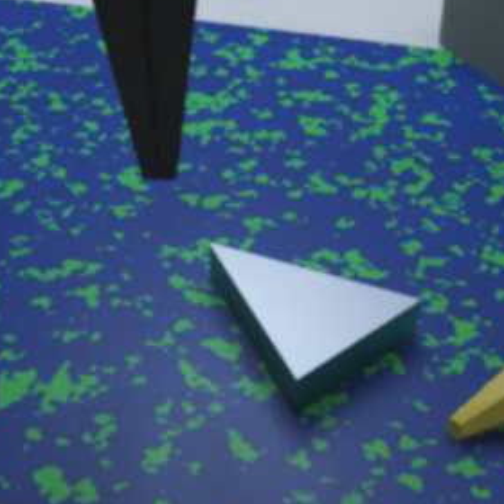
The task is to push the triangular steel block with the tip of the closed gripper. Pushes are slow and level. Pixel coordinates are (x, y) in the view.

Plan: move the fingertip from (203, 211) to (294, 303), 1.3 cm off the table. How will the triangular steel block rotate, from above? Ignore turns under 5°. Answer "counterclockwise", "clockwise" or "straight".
counterclockwise
